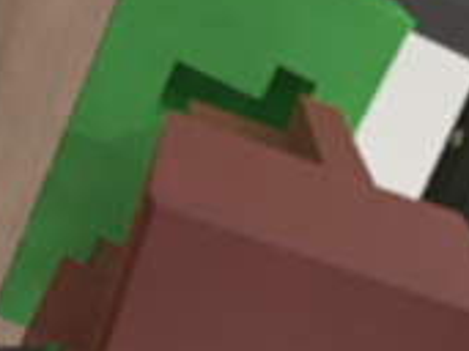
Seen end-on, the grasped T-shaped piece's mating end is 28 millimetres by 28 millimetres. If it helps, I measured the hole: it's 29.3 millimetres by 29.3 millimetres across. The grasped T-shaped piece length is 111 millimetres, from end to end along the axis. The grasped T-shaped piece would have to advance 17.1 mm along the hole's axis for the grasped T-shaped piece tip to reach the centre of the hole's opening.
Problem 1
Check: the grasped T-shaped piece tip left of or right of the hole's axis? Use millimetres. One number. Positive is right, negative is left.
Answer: 5
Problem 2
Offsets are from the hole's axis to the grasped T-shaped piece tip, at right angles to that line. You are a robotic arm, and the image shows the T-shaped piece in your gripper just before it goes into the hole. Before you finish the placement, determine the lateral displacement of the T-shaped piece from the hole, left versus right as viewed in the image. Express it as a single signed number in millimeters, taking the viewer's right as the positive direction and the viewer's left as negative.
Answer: +5 mm
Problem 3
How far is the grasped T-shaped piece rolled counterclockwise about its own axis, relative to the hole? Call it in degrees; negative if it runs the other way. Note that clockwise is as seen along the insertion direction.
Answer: 5.5
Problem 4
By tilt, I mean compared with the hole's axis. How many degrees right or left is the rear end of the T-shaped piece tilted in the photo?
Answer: 1.6° right.
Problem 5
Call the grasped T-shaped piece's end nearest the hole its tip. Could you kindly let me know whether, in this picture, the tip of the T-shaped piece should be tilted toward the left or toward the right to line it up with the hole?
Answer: The tip should be tilted toward the right.
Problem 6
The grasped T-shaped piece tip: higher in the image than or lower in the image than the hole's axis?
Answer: lower
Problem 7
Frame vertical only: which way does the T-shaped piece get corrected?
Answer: Toward the top
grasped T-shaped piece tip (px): (248, 149)
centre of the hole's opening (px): (226, 115)
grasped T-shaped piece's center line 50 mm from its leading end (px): (256, 231)
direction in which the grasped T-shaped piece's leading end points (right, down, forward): [-0.04, -0.42, 0.91]
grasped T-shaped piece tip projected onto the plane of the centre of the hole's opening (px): (249, 128)
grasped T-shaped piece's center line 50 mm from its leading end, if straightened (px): (248, 230)
